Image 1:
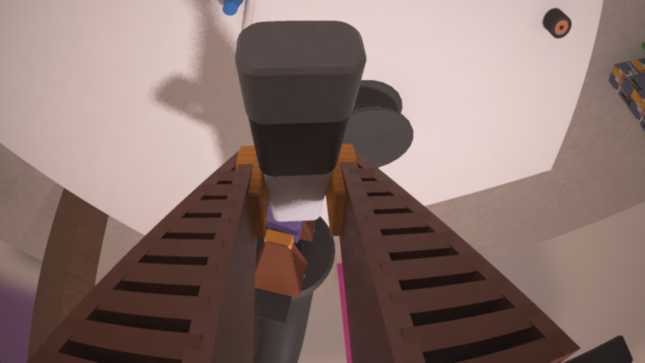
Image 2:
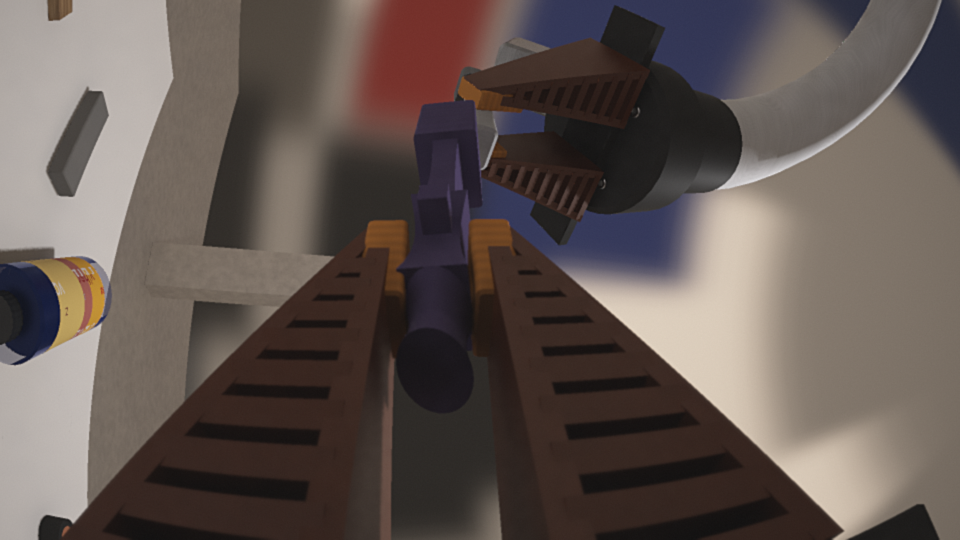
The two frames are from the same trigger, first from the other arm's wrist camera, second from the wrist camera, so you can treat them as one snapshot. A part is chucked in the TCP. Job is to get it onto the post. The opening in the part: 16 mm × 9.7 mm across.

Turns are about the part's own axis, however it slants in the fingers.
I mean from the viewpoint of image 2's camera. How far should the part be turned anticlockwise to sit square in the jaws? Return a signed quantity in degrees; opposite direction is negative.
-7
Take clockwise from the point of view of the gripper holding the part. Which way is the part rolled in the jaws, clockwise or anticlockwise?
anticlockwise
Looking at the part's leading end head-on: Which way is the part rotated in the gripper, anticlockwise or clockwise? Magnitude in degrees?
7° clockwise
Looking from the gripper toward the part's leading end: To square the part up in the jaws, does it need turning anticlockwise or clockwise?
clockwise
